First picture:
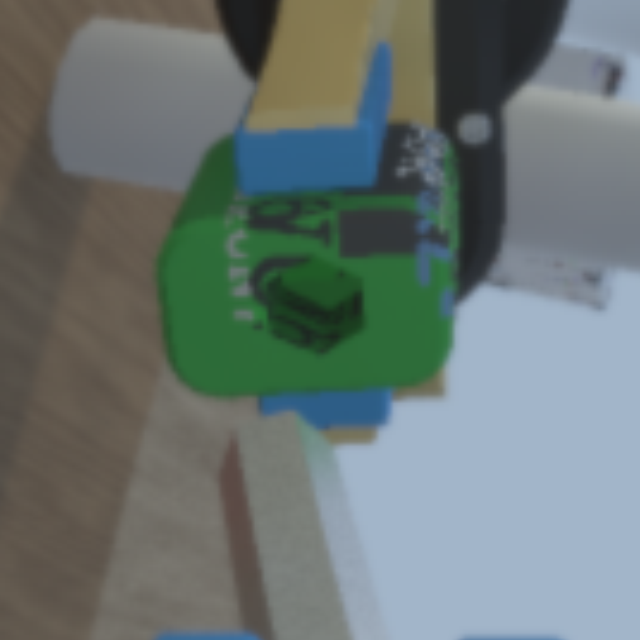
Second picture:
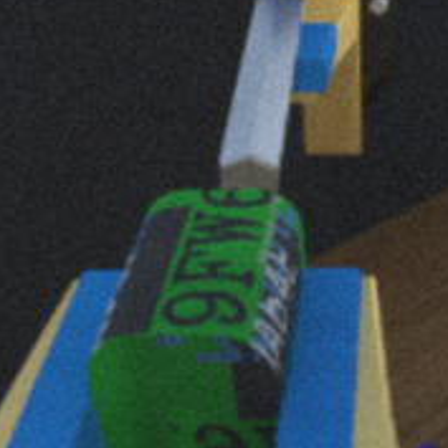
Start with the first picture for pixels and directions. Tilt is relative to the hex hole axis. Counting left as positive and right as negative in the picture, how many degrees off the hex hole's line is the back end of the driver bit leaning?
-11°

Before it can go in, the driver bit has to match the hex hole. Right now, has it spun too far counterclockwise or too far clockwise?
clockwise

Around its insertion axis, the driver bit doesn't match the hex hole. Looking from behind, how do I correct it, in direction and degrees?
Counter-clockwise by 23°

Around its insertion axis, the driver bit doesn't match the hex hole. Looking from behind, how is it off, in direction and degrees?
Clockwise by 23°

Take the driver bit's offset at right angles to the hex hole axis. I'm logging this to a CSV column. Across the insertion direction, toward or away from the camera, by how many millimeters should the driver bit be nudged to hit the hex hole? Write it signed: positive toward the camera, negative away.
2.2
